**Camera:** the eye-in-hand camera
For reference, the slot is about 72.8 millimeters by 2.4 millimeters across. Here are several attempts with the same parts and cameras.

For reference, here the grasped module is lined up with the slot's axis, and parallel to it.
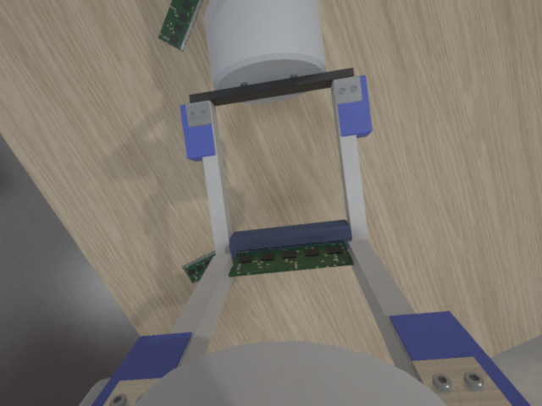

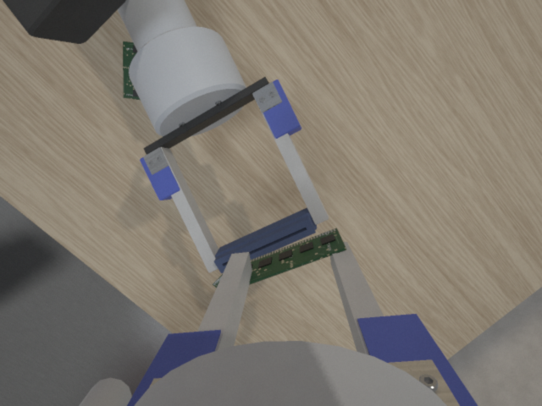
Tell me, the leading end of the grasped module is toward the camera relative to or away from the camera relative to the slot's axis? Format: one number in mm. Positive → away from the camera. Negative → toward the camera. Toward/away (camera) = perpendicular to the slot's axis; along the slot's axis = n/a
-13.8

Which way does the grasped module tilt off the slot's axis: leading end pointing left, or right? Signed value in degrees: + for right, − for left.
-1

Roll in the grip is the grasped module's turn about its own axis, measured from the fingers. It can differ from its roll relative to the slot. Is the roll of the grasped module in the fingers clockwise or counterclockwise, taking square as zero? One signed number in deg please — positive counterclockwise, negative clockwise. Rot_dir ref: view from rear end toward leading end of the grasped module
15
